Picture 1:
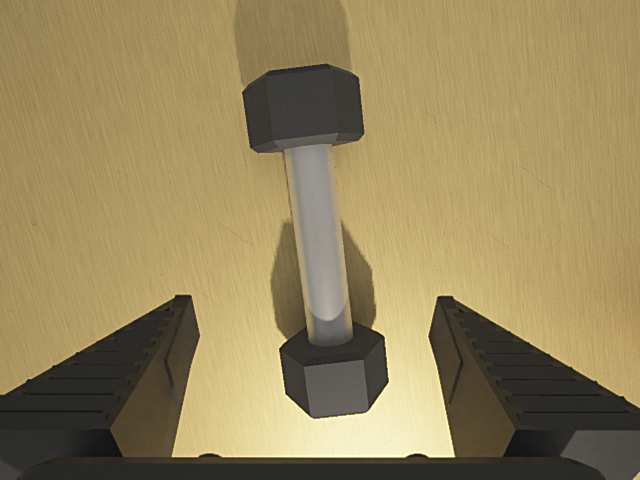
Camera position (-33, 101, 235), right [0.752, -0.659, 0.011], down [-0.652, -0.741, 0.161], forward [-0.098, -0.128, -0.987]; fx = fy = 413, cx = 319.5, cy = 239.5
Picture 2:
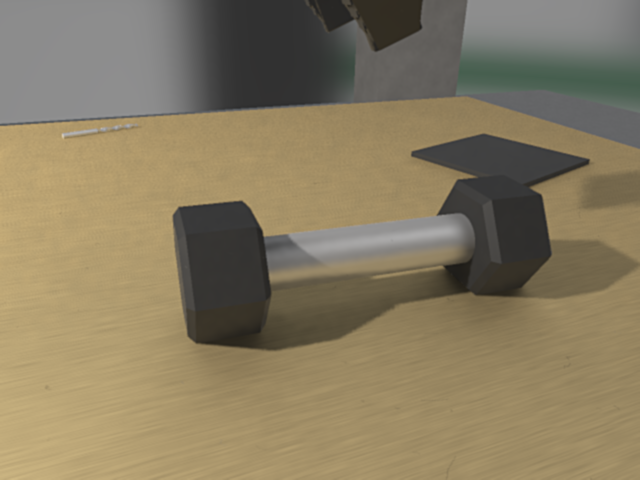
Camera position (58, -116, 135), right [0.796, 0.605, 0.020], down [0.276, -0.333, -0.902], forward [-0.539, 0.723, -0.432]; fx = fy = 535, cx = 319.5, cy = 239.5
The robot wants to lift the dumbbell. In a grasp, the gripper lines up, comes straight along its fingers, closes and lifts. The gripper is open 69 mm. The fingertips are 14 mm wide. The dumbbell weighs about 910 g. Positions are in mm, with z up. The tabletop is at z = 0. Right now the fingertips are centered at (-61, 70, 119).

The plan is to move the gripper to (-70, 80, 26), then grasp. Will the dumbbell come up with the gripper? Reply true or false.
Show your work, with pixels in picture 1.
Open fingertips: (221, 252) and (355, 253)
Their height above the table: 26 mm
Way in: clear.
The fingers overlap it by 14 mm from their tips.
Width at the pads: 23 mm
Once gripped, the pads press on it head-on.
Weight: about 910 g
Center of mass: (319, 245)
The pads can hold that.
Answer: true

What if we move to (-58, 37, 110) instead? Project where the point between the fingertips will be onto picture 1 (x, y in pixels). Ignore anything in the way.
(389, 375)

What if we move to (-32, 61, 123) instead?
(412, 278)
